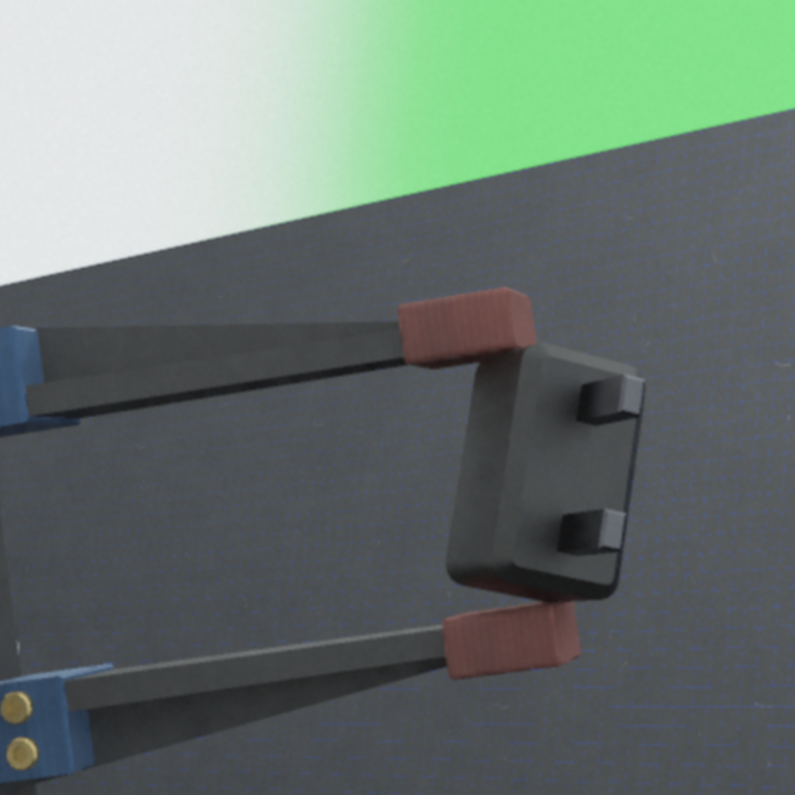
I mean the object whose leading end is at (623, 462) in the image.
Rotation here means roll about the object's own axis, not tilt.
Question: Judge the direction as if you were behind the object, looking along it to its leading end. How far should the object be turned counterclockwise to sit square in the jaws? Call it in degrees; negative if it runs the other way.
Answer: -18.3
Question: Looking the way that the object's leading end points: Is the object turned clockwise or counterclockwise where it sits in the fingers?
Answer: Counterclockwise
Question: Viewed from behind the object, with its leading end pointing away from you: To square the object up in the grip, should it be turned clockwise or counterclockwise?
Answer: Clockwise
